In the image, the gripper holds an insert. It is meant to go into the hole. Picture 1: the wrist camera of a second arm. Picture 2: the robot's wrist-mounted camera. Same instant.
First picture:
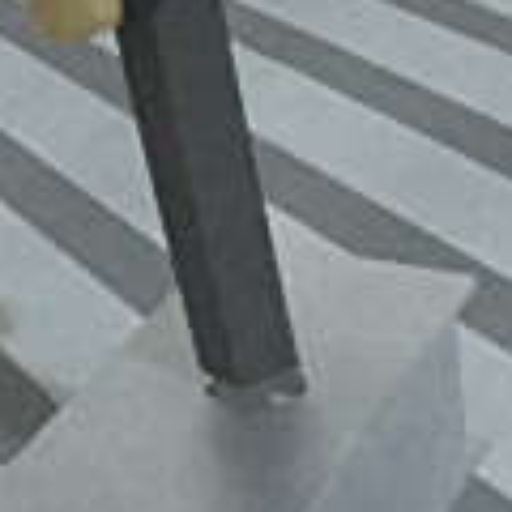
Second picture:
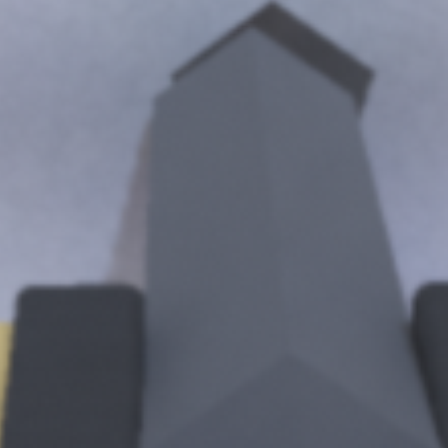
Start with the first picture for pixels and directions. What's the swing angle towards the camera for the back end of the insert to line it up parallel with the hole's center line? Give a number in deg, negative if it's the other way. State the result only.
2
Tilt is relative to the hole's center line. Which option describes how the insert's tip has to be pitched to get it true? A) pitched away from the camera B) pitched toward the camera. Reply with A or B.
A
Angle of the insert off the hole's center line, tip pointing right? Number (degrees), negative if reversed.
3
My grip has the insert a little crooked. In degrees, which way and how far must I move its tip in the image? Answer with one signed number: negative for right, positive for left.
3°
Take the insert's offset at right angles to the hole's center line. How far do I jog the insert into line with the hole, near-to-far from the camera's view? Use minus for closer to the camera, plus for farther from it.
-2 mm
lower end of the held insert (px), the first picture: (253, 358)
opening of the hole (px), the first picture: (257, 381)
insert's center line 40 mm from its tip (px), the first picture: (186, 72)
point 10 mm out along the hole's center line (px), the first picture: (245, 316)
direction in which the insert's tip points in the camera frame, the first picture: [0.12, 0.82, 0.56]
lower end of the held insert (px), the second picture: (252, 128)
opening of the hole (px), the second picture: (273, 106)
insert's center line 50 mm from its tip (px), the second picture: (277, 369)
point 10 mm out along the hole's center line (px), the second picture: (278, 133)
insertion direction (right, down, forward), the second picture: [0.05, -0.11, 0.99]
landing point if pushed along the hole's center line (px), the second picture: (251, 122)
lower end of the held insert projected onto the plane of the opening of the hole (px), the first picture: (255, 373)
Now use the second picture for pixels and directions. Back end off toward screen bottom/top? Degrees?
Toward screen bottom, 3°
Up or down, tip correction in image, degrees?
Down 3°
